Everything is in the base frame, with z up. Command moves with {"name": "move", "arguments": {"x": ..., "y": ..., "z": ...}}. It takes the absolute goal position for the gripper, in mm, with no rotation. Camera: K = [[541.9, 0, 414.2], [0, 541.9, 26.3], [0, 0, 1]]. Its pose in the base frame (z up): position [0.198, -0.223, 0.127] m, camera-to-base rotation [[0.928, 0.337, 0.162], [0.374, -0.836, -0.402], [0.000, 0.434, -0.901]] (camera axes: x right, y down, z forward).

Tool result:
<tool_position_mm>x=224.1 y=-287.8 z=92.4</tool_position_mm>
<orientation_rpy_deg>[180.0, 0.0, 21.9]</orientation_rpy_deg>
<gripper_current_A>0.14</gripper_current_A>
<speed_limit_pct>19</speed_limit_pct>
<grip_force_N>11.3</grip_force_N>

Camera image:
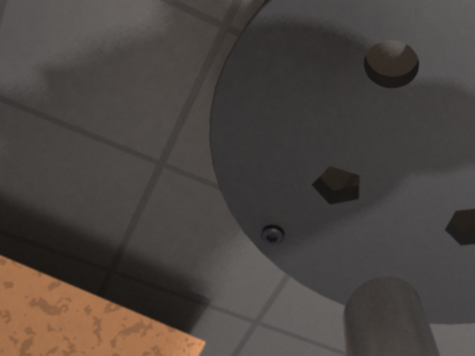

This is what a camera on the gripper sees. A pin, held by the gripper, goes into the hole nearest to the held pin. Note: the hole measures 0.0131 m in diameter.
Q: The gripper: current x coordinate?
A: 224.1 mm
